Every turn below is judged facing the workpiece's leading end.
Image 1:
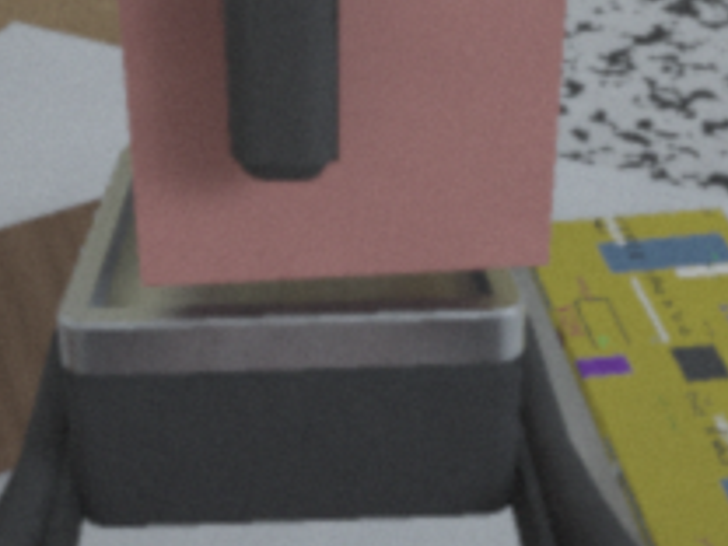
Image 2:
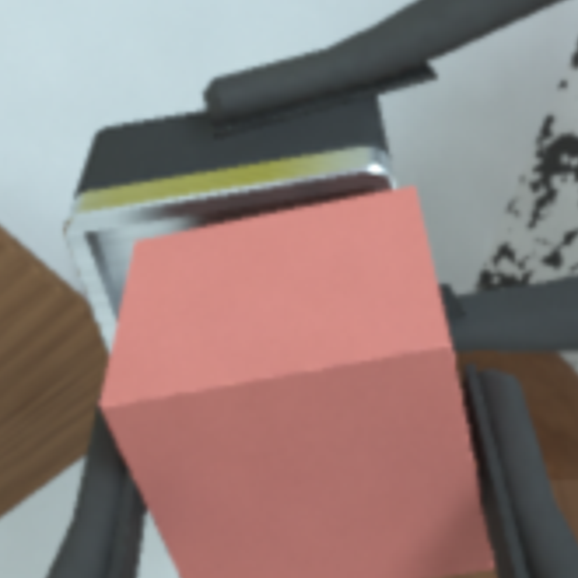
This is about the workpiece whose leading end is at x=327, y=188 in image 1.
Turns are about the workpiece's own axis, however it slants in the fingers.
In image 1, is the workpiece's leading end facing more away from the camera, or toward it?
Away

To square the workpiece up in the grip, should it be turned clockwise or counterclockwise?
Counterclockwise
